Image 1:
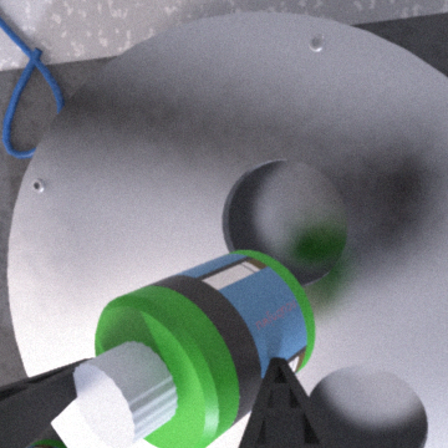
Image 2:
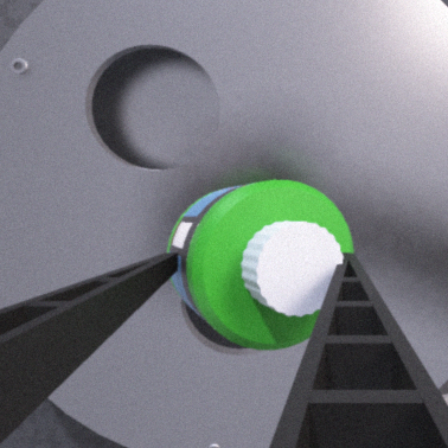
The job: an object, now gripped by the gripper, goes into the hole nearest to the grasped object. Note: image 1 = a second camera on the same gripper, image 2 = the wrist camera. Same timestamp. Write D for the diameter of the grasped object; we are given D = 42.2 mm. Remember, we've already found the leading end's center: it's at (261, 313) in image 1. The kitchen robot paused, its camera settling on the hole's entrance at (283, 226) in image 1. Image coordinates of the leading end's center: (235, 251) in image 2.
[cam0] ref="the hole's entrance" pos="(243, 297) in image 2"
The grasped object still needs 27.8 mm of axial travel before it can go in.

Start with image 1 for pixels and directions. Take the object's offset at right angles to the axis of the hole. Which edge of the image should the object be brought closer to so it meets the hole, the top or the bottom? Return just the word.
top
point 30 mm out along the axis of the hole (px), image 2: (236, 326)

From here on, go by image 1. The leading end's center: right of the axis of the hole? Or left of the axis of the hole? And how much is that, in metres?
right, 0.0002 m
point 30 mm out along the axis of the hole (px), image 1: (256, 237)
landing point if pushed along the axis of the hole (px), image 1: (284, 292)
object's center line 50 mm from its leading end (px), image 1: (127, 392)
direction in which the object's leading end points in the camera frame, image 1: [0.53, -0.29, 0.80]

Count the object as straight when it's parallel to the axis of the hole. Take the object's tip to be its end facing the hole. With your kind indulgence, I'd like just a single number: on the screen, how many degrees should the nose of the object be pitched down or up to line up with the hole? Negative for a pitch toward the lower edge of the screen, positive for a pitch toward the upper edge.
-7°

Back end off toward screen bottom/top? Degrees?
Toward screen bottom, 7°
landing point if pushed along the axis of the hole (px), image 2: (242, 236)

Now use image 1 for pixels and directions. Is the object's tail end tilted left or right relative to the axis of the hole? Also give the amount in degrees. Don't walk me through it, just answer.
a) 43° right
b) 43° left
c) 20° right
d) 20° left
d

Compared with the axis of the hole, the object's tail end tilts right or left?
left
